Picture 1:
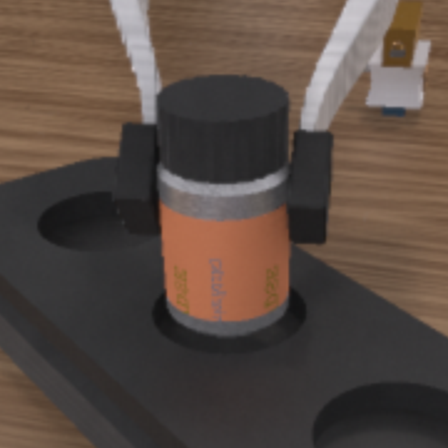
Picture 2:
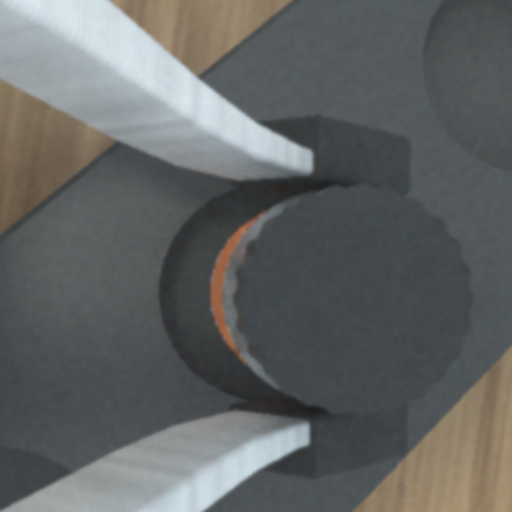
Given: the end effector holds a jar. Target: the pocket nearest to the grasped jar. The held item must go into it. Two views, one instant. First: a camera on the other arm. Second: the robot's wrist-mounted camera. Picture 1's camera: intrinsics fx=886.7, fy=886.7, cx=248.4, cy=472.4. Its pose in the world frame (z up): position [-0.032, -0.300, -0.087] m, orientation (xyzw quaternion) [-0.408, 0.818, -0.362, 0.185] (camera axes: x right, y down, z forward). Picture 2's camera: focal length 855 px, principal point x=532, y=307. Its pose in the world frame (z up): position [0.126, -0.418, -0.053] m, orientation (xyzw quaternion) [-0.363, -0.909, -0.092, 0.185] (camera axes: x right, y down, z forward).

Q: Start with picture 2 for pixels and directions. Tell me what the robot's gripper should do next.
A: It's lined up and straight, so guide it straight in.
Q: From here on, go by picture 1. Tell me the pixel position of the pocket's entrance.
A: x=229, y=310
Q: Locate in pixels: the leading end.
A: x=228, y=308
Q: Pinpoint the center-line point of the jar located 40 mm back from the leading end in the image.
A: x=223, y=134
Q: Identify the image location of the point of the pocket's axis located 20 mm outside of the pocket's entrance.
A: x=227, y=230
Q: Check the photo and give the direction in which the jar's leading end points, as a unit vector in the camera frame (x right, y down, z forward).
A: [0.01, 0.74, 0.67]
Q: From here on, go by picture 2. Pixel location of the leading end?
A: x=299, y=292
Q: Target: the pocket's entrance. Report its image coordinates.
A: x=279, y=293
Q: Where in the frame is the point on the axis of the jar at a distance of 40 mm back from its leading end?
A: x=350, y=298
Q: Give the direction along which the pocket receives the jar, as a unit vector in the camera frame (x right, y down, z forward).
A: [-0.40, -0.03, 0.91]
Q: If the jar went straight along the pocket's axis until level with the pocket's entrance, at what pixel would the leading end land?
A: x=297, y=292
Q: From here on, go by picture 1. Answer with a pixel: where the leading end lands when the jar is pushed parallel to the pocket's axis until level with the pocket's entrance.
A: x=228, y=316
